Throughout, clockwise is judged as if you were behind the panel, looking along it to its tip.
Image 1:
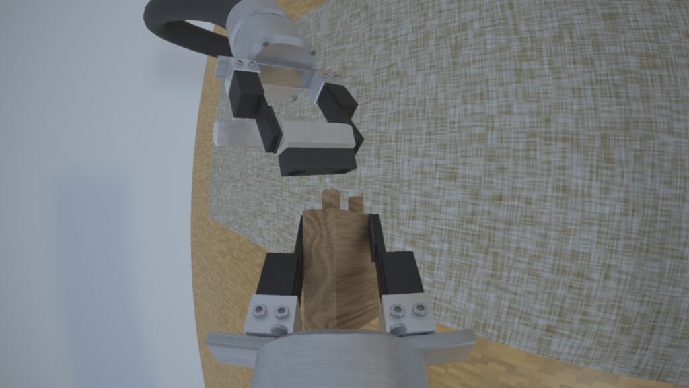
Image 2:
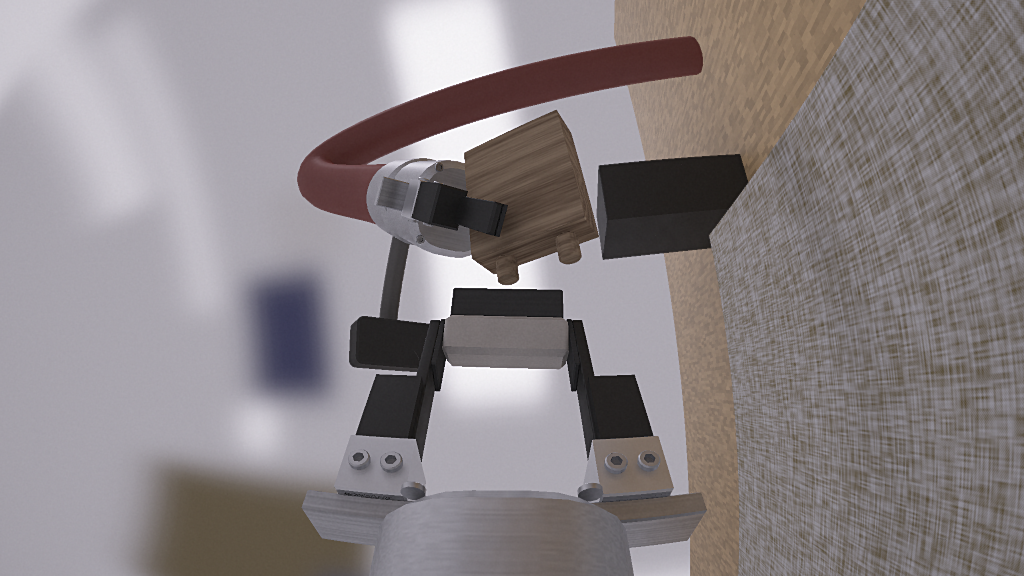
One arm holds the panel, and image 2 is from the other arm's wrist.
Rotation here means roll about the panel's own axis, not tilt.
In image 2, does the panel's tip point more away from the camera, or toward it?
toward
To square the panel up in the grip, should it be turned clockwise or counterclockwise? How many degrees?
clockwise, 29°
